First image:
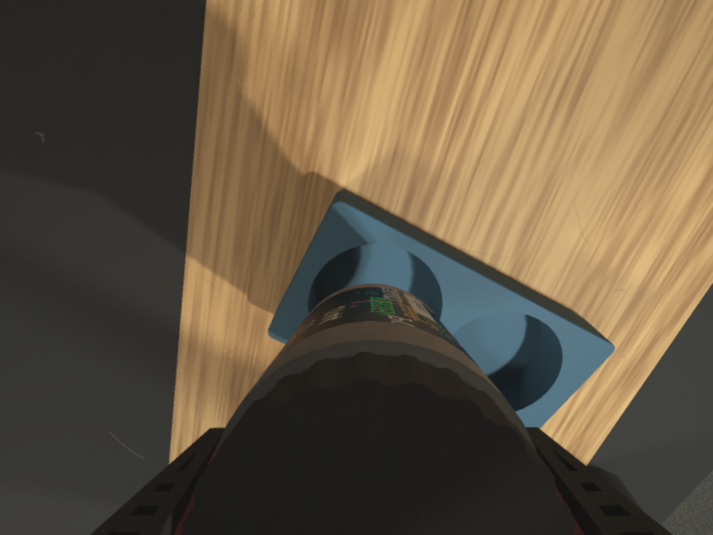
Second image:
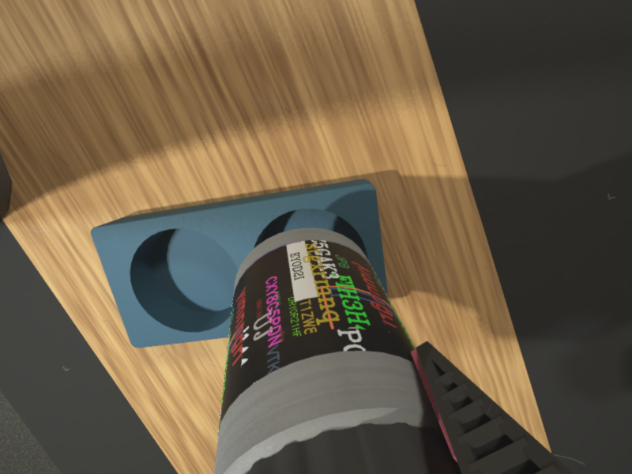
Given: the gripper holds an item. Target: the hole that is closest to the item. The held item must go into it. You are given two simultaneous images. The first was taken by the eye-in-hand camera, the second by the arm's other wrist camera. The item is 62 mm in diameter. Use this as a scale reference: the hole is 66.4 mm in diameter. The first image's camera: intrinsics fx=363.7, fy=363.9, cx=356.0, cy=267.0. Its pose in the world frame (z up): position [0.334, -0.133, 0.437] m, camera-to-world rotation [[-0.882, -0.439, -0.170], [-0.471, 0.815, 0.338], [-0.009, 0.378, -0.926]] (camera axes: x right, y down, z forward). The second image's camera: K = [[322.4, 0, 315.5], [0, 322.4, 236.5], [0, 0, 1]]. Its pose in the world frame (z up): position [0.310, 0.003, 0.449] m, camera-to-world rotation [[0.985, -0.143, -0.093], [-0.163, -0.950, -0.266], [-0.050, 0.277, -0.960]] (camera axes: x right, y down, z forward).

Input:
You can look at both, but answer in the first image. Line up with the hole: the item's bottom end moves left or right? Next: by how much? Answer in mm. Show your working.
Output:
Leading end at [371, 358], hole at [375, 308]
Gap along the axis ≈ 36.7 mm
Pushed straight in, it lands at [369, 313]
Its miss has a component of 6.0 px left
Scale that way ≈ 2.02 px/mm
Offset = 6.0 / 2.02 = 3.0 mm
Final answer: right, 3.0 mm

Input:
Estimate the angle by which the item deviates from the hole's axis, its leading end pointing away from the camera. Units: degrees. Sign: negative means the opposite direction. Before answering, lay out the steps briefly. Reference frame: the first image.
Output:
If it were straight, the item would be seen about 36° from end-on
It's seen about 19° from end-on
Its back end leans 36 - 19 = 17° closer to the camera, so its leading end points farther from the camera
Final answer: 17

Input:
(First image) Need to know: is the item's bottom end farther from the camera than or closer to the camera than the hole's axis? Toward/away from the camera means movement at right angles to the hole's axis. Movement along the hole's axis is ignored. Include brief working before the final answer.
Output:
The first image: leading end at [371, 358], hole at [375, 308]
The second image: leading end at [304, 286], hole at [309, 265]
Let g be the gap along the axis, d the offset away from the first image's camera, and s the offset to the right in the first image
s ≈ -2.9 mm
In the first image it looks 20.2 mm out along the axis: 0.48 g + 0.88 d + 0.01 s = 20.2
In the second image it looks 9.6 mm out along the axis: 0.37 g - 0.57 d + 0.73 s = 9.6
Solving: g = 36.5 mm, d = 3.1 mm
Final answer: farther
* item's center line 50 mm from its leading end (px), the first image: [372, 421]
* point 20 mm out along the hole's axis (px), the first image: [376, 329]
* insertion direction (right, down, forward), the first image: [0.01, -0.38, 0.93]
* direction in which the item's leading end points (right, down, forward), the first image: [0.03, -0.09, 1.00]
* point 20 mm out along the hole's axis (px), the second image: [307, 280]
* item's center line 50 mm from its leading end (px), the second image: [323, 381]
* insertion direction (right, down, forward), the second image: [0.05, -0.28, 0.96]
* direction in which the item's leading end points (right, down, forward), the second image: [-0.15, -0.48, 0.86]
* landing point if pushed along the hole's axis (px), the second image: [309, 258]

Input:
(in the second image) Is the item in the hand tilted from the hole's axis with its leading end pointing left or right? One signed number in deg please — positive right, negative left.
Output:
-14

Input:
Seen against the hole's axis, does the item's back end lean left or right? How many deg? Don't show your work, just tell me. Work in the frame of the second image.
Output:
right, 14°
